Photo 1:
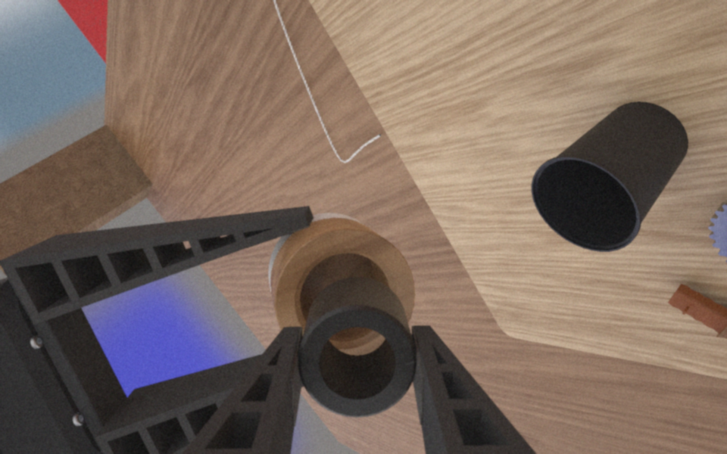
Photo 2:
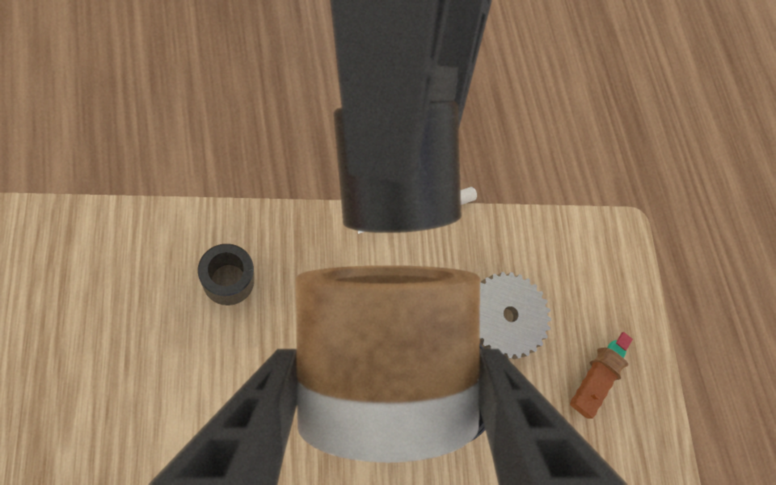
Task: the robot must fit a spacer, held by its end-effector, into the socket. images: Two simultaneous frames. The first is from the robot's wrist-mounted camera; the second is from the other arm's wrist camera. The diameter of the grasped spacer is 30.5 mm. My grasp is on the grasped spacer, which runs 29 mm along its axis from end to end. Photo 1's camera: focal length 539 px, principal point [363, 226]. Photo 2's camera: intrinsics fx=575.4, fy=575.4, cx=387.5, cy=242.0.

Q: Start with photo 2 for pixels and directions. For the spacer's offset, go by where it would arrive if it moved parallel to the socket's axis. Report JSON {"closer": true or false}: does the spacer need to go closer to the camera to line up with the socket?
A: {"closer": false}
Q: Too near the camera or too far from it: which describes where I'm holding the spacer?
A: Too near the camera.
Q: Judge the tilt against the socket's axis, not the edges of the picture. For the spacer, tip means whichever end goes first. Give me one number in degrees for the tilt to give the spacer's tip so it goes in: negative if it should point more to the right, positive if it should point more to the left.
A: +4°
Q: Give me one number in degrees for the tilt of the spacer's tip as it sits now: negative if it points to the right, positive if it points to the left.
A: -4°
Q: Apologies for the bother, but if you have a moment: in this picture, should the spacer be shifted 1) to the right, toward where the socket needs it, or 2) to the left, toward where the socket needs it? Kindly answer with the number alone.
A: 2
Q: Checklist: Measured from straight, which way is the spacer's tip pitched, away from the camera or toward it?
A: The tip is pitched 11° away from the camera.
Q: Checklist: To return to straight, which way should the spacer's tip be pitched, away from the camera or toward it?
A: The tip should be pitched 11° toward the camera.
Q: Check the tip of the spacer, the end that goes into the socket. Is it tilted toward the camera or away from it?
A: Away from it
